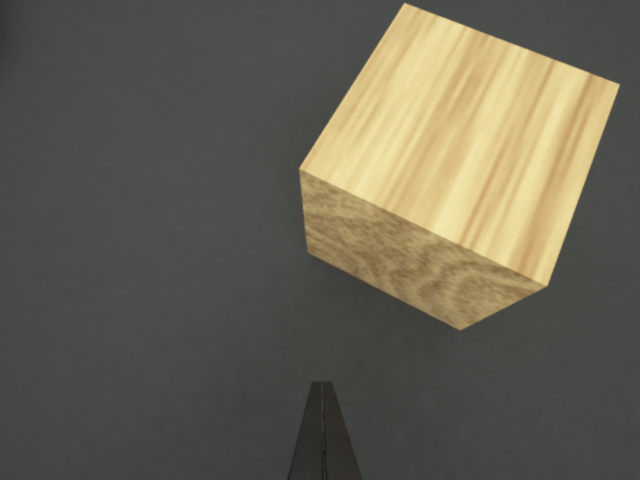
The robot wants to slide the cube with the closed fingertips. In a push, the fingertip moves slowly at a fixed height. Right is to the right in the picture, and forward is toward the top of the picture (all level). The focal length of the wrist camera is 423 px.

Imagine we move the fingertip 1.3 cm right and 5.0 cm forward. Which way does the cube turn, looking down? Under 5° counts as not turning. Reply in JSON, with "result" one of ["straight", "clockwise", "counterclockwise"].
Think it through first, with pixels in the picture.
The push goes from (322, 394) to (367, 209).
In the picture, it goes mostly up.
The center of mass is at (435, 183).
The push's line passes left of the center of mass.
Pushing up, left of the center of mass, turns it clockwise.
Answer: {"result": "clockwise"}
